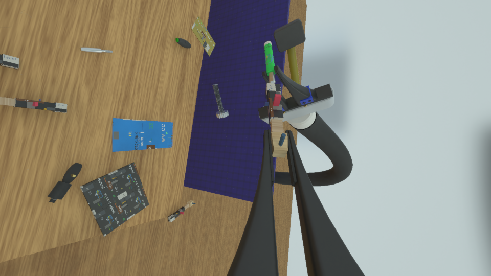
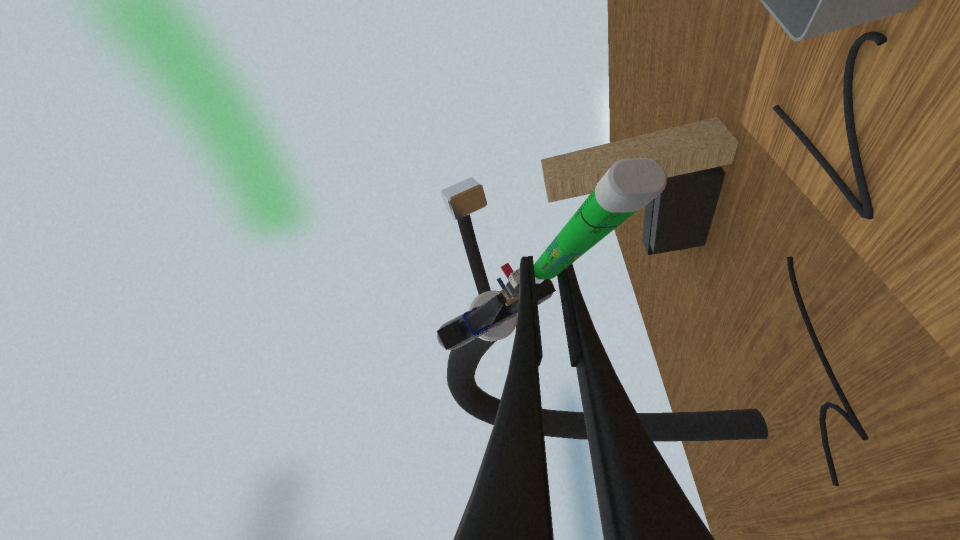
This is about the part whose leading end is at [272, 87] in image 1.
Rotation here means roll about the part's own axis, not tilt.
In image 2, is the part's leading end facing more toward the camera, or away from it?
Toward

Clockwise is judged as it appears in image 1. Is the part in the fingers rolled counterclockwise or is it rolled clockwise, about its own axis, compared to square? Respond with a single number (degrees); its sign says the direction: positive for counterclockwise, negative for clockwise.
-3
